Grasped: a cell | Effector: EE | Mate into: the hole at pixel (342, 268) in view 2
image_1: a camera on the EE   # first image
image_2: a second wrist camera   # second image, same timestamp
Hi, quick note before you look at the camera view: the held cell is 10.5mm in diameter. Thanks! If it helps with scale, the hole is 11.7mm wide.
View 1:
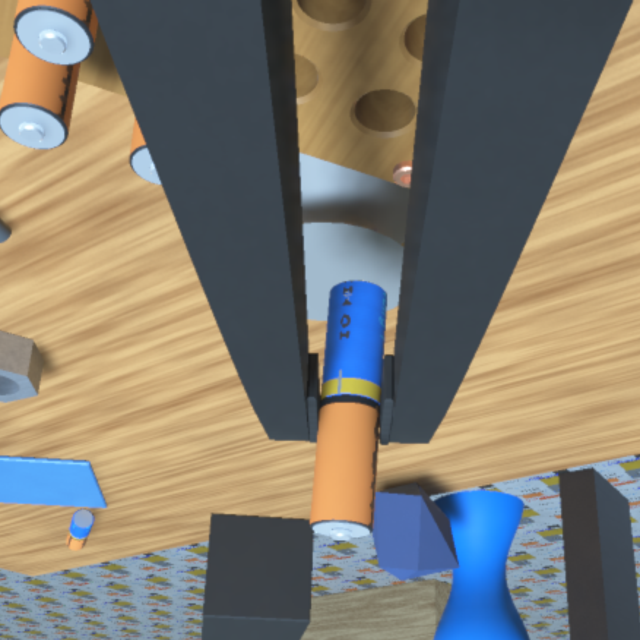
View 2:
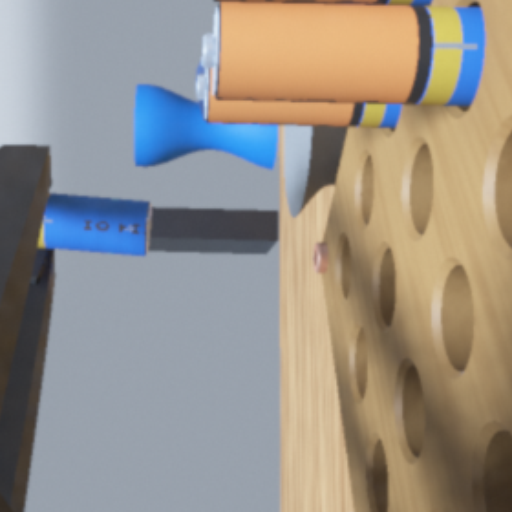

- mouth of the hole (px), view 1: (384, 114)
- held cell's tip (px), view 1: (358, 293)
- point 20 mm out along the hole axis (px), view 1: (384, 201)
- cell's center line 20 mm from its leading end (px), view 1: (351, 395)
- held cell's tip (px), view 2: (149, 229)
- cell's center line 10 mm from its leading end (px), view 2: (96, 224)
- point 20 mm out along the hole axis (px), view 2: (233, 265)
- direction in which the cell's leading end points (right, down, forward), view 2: [1.00, 0.08, -0.04]
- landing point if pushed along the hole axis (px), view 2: (339, 234)
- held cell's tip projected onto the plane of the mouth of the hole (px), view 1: (362, 135)
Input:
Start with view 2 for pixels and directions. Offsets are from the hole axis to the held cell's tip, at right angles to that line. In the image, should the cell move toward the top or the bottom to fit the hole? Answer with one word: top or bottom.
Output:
bottom
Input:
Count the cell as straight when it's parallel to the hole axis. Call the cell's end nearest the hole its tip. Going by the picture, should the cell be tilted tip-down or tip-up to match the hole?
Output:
tip-up
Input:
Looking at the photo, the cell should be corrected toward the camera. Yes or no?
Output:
Yes
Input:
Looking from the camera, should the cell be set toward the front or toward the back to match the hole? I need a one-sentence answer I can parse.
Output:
It should be set toward the front.
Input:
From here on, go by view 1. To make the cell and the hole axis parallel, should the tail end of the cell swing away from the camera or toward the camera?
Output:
toward
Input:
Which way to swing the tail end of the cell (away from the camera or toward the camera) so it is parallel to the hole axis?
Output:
toward
